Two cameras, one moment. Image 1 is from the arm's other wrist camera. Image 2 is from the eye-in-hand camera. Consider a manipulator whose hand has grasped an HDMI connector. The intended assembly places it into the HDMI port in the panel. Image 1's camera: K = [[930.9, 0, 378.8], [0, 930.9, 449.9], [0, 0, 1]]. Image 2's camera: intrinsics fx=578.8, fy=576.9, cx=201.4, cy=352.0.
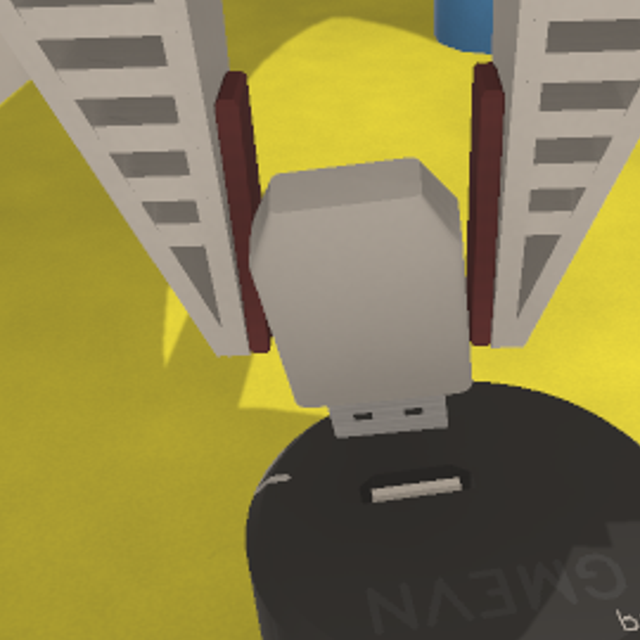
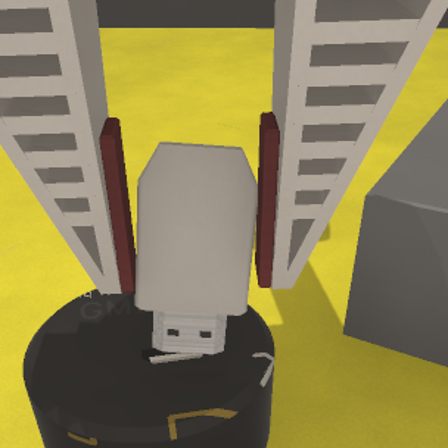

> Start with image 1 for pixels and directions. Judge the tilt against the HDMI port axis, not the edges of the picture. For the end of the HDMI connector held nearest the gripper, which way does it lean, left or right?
left

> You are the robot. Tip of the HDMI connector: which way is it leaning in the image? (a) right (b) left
a

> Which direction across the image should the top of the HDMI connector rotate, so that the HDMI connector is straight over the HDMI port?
Right

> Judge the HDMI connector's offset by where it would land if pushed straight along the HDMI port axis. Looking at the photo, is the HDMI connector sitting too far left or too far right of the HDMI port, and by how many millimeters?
Too far left, 3.0 mm

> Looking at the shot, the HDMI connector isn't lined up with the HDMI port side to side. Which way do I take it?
Right

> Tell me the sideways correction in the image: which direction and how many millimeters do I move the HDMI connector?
Right, 3.0 mm

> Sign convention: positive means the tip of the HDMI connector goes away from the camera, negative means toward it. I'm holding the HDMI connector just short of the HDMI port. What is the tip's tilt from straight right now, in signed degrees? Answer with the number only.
16

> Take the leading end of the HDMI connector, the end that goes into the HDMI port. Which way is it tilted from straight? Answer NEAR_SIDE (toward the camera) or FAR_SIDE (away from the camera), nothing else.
FAR_SIDE

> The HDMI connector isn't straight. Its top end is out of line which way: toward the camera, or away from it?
toward

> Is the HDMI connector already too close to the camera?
No

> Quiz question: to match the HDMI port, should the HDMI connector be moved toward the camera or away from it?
Toward it

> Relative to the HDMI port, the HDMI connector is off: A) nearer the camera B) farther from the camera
B

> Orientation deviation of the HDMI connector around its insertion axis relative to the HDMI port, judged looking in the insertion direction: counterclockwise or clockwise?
clockwise

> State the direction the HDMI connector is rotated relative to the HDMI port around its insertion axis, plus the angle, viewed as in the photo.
clockwise, 9°
